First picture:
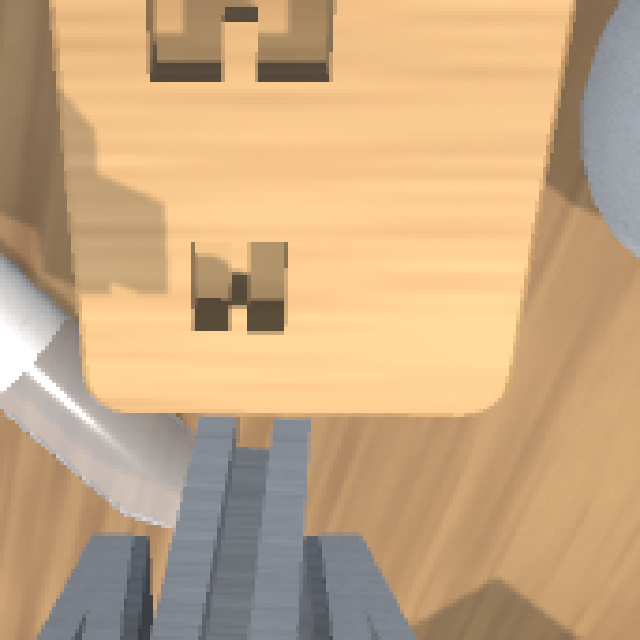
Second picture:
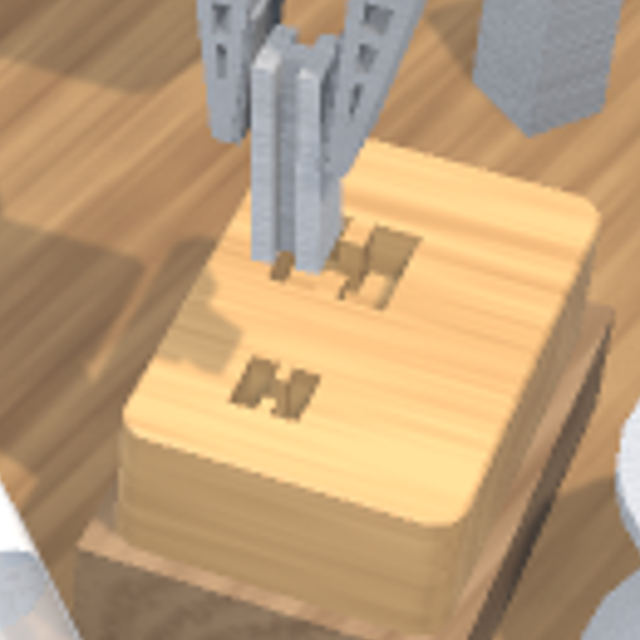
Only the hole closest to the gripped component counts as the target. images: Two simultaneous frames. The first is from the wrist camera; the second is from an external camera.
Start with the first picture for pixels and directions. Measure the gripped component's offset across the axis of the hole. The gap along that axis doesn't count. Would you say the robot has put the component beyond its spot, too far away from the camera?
Yes
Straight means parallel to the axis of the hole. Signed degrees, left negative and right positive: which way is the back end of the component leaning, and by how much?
-4°
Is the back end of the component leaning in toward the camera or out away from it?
away
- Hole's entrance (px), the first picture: [238, 288]
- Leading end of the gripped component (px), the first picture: [254, 462]
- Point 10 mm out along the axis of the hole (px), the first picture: [237, 316]
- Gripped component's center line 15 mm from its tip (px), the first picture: [243, 542]
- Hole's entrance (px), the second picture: [275, 388]
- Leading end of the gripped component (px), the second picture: [296, 245]
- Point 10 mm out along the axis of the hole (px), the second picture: [279, 349]
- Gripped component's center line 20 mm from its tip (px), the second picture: [297, 159]
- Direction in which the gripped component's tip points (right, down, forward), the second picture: [0.11, 0.72, 0.68]
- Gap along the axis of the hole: 40 mm
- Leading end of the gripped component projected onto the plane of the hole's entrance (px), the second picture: [278, 409]
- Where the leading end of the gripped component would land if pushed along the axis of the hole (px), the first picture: [255, 319]
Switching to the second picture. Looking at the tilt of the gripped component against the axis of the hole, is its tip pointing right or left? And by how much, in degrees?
4° right
